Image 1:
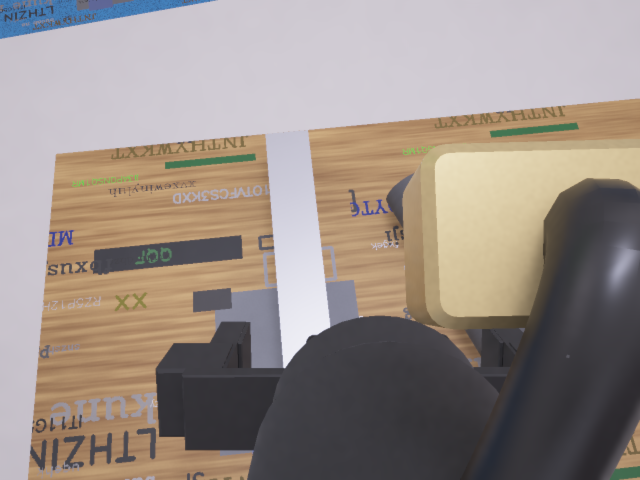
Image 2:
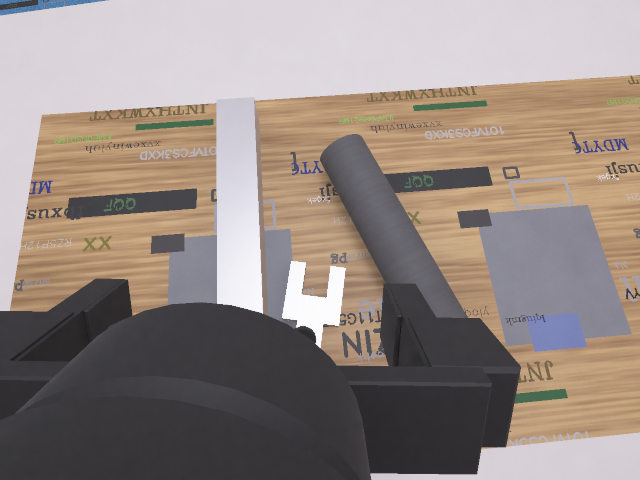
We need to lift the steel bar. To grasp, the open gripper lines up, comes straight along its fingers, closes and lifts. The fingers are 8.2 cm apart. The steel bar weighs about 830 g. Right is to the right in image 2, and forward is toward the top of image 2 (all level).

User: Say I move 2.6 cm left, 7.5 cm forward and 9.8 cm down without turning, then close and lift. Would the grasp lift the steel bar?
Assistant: Yes

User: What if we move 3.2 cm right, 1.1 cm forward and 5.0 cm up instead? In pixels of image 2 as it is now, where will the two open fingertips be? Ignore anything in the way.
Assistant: (183, 217) and (560, 224)

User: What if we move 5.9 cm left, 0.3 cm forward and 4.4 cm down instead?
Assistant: (41, 315) and (230, 318)
